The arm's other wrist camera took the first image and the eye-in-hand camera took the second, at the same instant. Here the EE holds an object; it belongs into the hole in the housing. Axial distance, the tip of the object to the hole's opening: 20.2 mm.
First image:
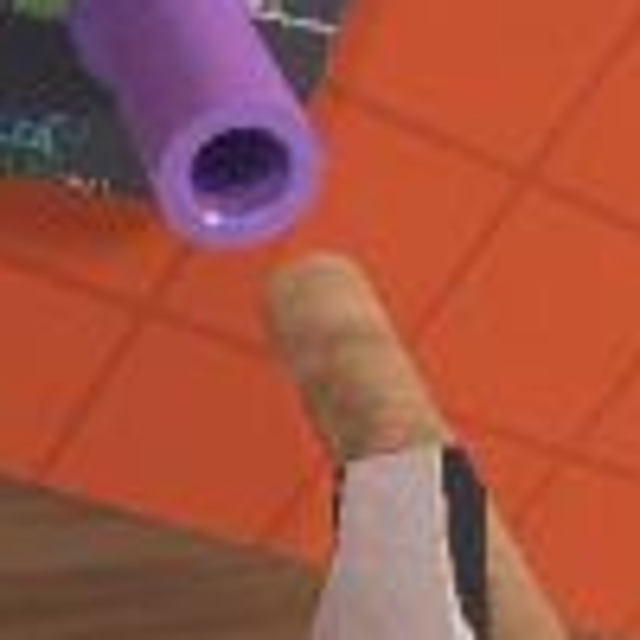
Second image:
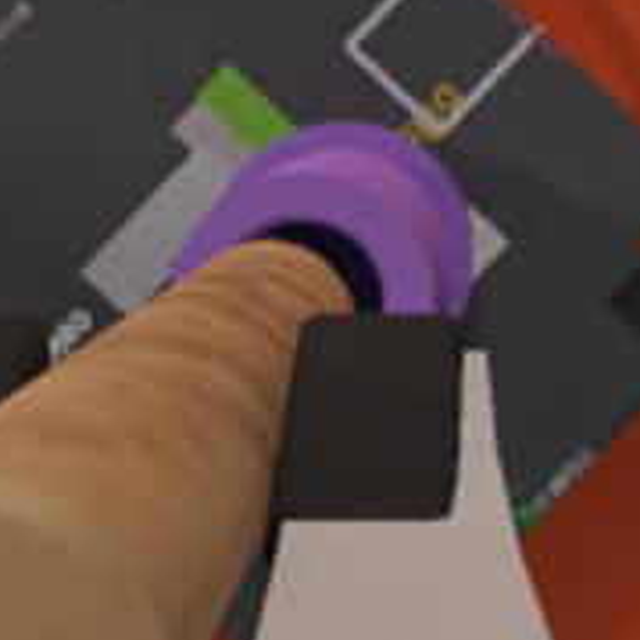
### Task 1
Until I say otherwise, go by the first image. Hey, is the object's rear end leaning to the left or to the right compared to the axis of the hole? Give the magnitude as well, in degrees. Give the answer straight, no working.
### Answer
0 deg
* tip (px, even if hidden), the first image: [309, 293]
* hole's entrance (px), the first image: [240, 176]
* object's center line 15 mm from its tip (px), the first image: [363, 399]
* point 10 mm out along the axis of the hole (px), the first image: [268, 233]
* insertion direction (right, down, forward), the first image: [-0.35, -0.50, 0.79]
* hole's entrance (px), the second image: [301, 304]
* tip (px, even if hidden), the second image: [267, 329]
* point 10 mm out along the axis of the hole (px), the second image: [286, 322]
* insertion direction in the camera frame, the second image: [0.00, -0.02, 1.00]
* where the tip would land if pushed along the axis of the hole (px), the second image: [301, 291]
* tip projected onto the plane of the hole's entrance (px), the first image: [247, 172]
